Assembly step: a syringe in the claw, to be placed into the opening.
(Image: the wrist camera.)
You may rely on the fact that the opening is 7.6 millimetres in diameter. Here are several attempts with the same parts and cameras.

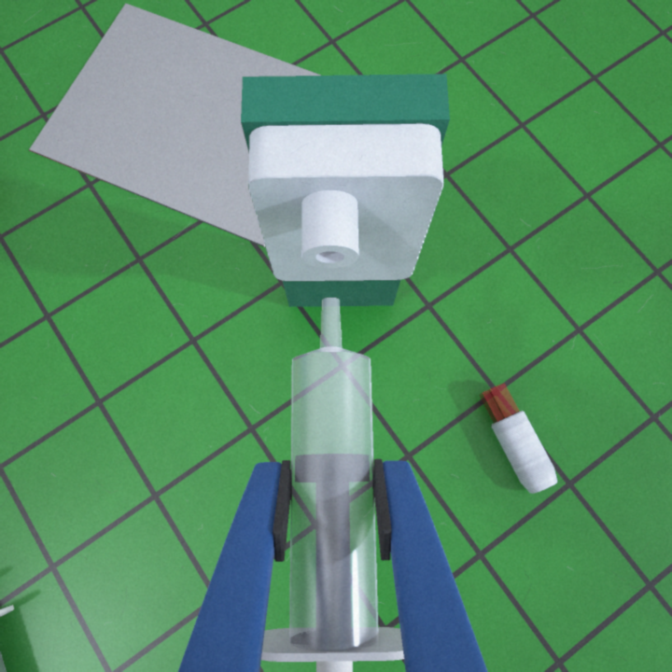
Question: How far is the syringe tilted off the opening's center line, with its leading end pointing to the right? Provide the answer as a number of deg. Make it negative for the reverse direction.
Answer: 0.0

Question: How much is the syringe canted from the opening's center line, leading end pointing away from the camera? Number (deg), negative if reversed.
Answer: 0.0

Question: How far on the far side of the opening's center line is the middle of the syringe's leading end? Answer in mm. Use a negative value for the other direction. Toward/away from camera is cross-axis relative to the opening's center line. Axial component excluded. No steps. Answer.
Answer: 0
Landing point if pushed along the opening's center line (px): (330, 257)
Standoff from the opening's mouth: 12 mm

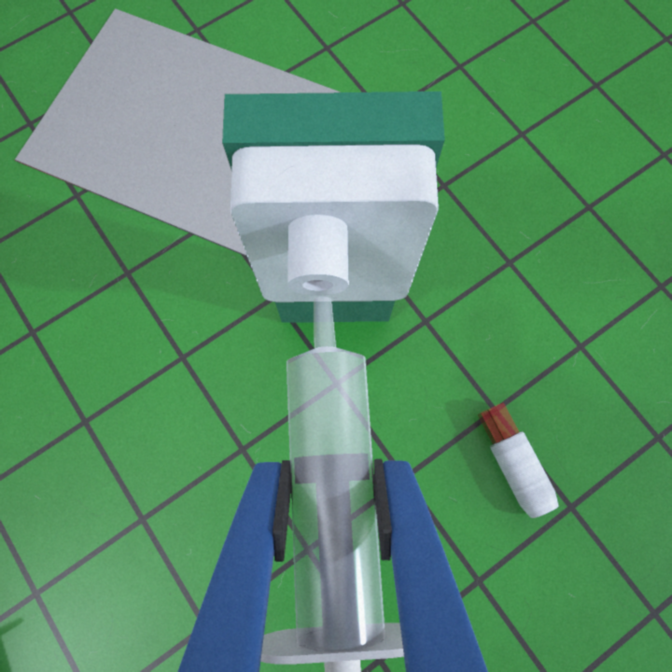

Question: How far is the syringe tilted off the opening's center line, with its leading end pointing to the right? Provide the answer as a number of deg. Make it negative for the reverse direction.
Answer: -2.6

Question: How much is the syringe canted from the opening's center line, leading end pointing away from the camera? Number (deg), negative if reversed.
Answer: -1.0

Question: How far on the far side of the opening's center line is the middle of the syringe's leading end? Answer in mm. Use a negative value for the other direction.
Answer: 5
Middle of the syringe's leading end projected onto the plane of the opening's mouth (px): (322, 292)
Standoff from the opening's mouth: 2 mm

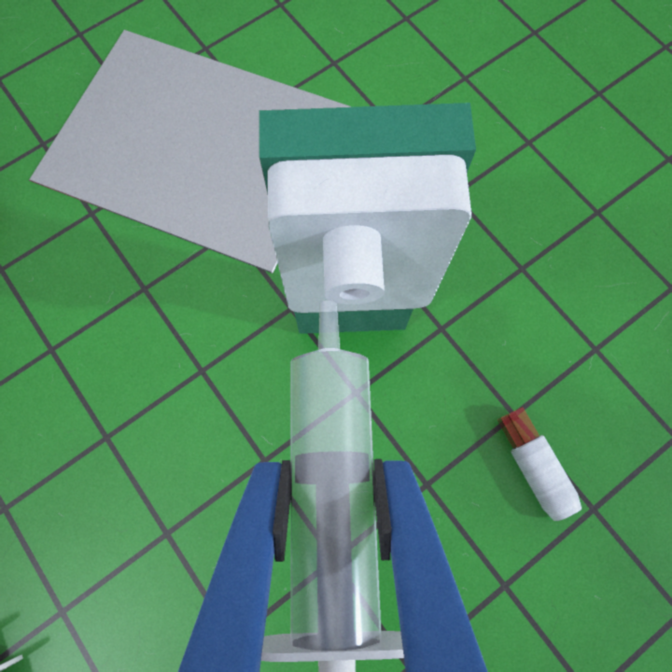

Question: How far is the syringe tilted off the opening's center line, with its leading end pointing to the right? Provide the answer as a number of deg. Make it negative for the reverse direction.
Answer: 0.7

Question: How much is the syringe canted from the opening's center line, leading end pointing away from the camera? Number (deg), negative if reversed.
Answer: 2.2

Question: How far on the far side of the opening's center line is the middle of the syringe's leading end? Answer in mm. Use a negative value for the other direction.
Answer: 5
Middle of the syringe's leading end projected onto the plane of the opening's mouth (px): (328, 302)
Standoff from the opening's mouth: 0 mm

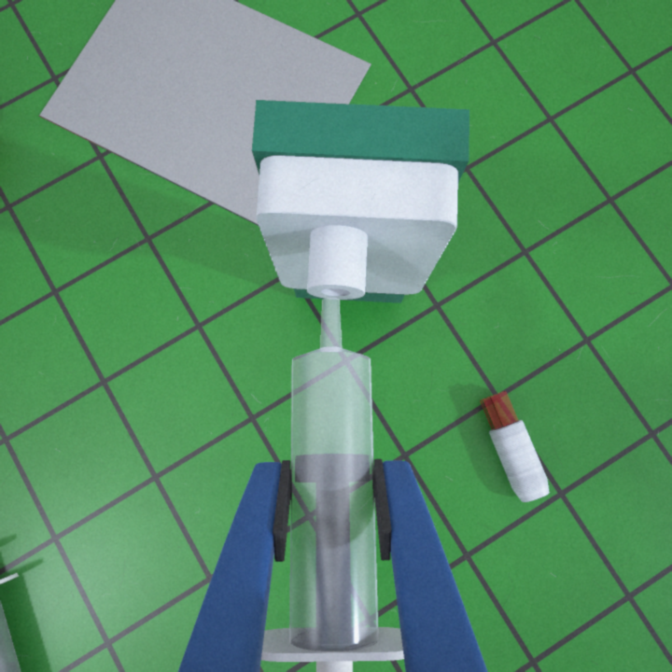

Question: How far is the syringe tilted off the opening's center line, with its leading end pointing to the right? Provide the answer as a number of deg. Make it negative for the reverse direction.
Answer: -3.7

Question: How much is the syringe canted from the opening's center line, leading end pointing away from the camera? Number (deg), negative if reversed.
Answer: 5.4

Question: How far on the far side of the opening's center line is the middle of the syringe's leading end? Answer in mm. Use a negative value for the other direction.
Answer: -1
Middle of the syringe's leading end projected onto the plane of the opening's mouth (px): (331, 291)
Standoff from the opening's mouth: 2 mm

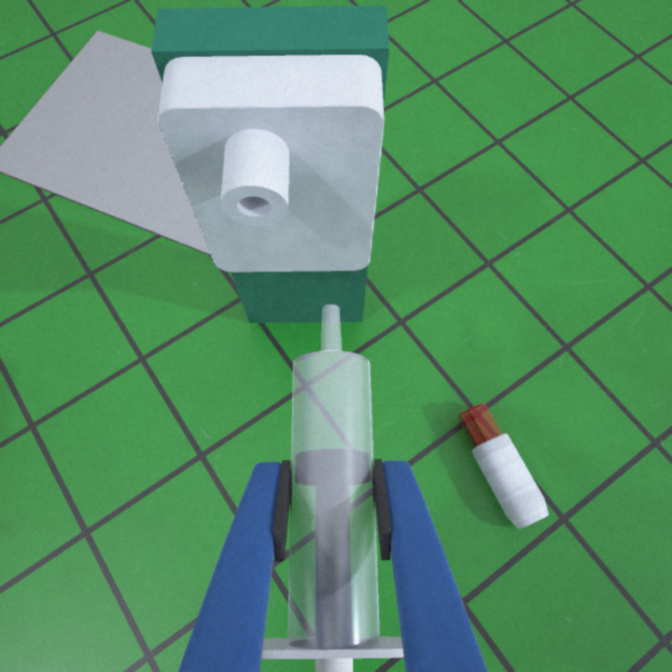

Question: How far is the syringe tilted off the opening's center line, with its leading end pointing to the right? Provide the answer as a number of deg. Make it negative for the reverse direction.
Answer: 0.0

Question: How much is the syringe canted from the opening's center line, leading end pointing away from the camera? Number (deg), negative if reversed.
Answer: 0.0

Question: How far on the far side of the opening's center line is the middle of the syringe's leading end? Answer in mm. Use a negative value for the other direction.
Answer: 29
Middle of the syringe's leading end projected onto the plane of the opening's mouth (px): (330, 271)
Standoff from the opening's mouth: 11 mm

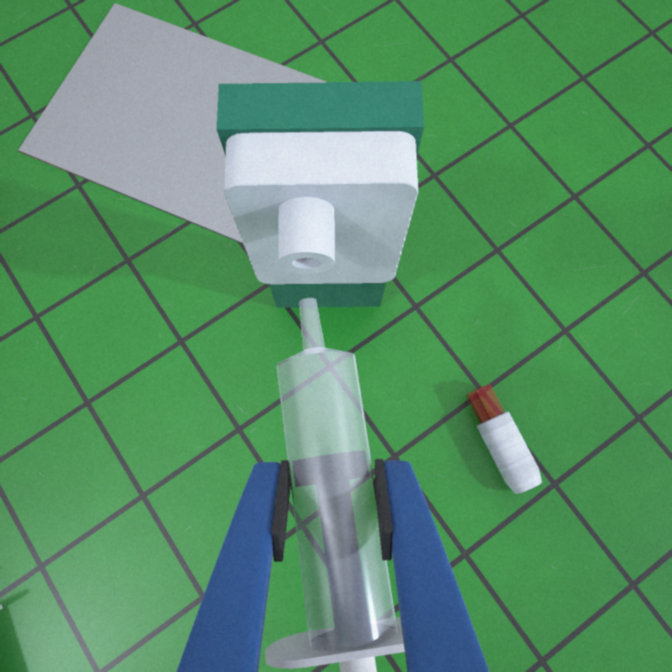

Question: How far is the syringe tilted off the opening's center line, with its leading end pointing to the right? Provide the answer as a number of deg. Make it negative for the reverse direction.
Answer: -7.5

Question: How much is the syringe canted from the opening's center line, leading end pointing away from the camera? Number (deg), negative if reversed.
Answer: -0.2

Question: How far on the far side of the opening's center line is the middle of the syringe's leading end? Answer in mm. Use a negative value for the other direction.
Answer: -2
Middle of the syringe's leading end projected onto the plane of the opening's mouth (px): (307, 259)
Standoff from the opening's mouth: 11 mm

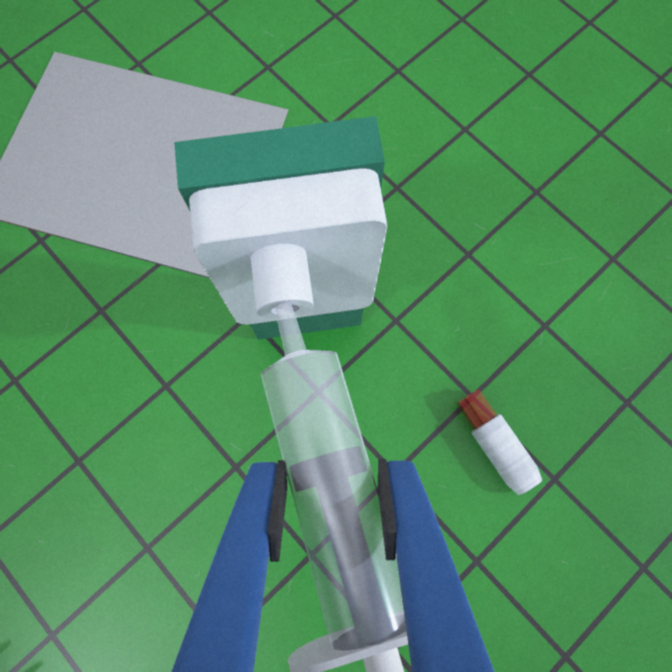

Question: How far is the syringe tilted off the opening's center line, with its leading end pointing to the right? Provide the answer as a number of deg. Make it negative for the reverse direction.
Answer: -7.9

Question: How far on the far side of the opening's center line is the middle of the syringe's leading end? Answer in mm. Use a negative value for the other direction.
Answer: -4
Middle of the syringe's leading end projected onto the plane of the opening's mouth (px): (282, 304)
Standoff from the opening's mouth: 0 mm

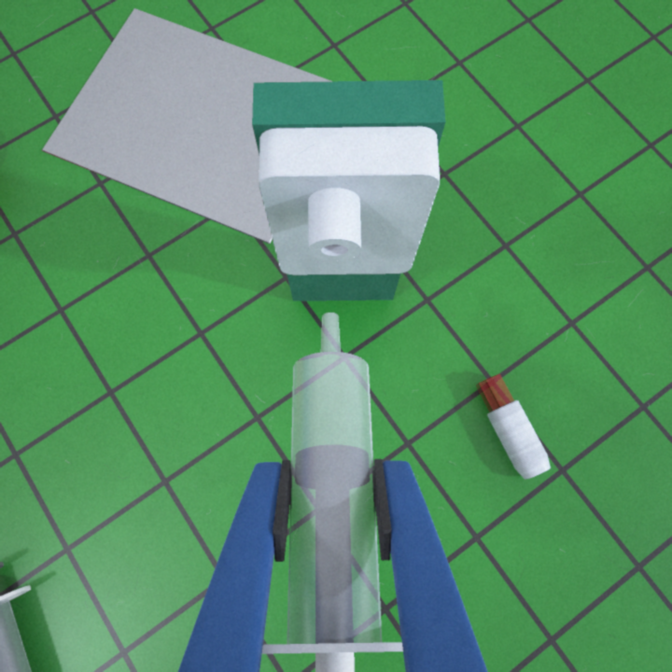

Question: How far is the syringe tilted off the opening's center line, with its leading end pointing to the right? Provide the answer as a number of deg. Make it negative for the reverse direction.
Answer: -0.3

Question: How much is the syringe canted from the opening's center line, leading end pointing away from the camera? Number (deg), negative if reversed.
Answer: 13.9

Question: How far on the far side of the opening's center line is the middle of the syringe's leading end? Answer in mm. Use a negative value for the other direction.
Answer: 0
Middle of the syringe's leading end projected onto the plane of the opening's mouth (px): (329, 250)
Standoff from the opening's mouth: 20 mm
